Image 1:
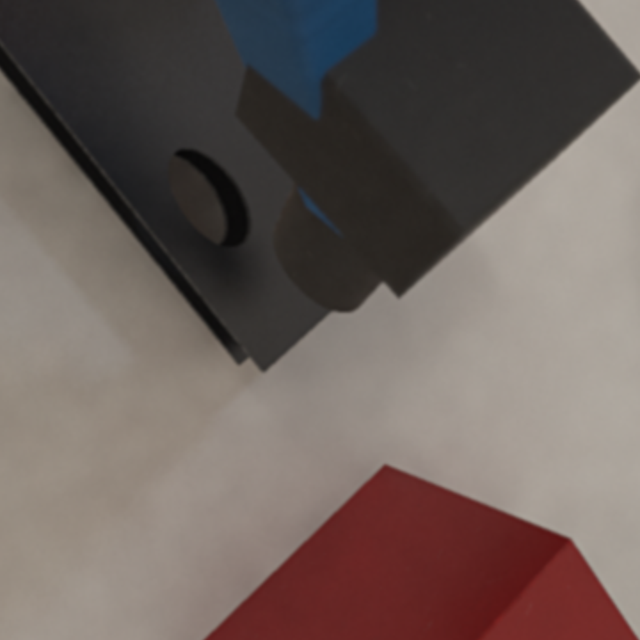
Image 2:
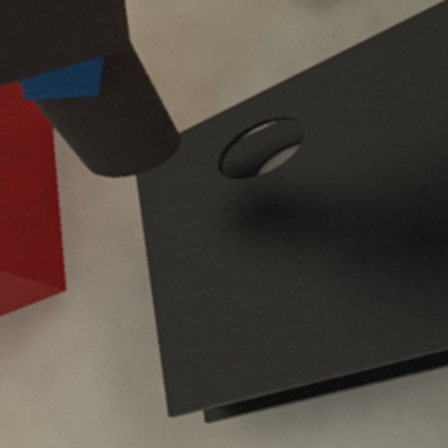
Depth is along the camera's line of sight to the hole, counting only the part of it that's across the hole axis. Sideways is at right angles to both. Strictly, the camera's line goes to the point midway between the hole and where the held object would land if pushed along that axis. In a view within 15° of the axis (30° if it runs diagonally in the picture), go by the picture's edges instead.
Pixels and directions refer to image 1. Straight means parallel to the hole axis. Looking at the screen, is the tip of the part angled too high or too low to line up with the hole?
Too low
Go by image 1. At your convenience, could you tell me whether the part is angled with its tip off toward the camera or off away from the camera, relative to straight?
Away
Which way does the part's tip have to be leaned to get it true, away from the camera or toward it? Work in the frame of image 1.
Toward
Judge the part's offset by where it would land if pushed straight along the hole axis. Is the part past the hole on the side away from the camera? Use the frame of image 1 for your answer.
Yes
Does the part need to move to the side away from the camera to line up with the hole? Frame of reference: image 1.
No
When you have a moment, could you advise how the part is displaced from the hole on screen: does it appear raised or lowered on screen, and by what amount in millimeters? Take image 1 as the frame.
Lowered, 17 mm
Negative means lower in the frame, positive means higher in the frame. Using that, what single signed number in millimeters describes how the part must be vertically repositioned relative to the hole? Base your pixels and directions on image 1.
+17 mm
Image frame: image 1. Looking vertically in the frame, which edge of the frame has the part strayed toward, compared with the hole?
The bottom edge
